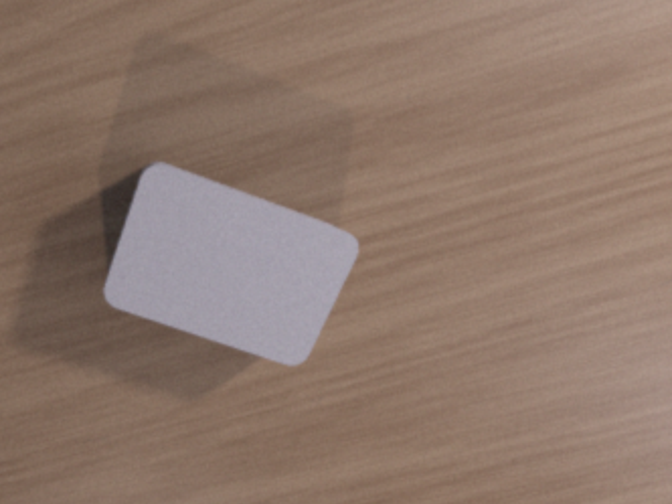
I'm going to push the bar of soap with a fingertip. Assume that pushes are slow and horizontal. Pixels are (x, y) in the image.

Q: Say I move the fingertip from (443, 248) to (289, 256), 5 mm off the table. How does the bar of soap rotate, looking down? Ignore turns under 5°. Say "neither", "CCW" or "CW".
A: neither
